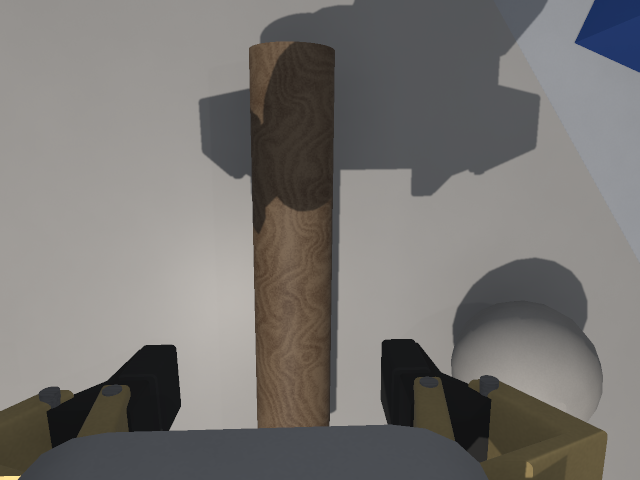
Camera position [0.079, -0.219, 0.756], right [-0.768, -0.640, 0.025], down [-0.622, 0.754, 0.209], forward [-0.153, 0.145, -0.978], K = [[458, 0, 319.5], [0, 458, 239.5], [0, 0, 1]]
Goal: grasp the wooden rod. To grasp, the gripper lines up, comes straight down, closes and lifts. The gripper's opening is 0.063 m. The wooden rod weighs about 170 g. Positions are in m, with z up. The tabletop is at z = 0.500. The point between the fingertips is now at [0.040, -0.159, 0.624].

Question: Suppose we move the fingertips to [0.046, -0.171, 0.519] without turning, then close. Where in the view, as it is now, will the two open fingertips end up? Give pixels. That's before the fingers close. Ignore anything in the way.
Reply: [239, 255] and [357, 252]

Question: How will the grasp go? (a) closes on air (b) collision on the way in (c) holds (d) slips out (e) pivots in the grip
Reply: c

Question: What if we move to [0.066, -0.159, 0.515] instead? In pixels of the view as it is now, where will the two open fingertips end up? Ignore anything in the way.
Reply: [195, 246] and [313, 244]

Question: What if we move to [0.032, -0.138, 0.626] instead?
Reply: [160, 439] and [357, 433]
